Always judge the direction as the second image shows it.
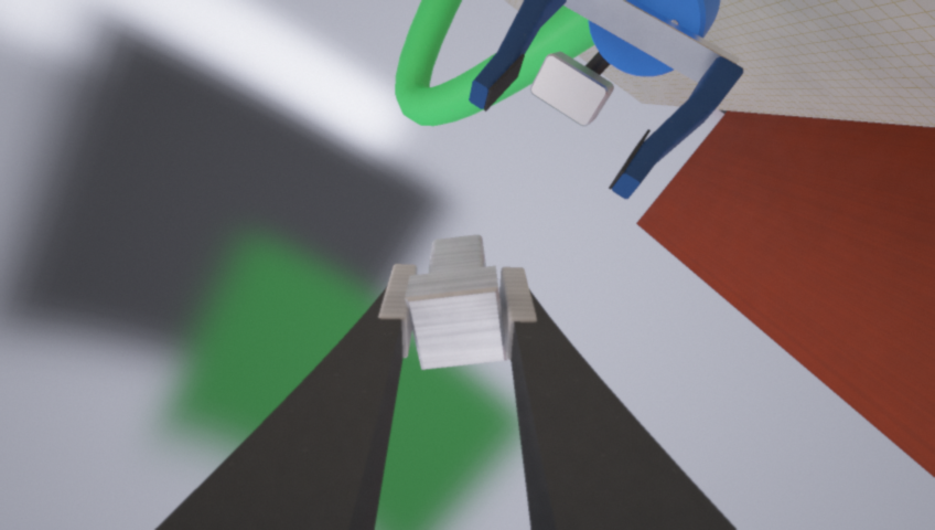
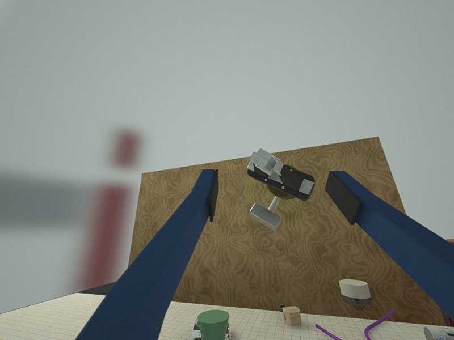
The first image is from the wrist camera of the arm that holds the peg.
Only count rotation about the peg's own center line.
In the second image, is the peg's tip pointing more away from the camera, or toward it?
toward

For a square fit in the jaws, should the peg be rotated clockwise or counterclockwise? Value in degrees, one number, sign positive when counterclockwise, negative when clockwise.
9

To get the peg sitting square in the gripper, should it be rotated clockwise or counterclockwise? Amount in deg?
counterclockwise, 9°
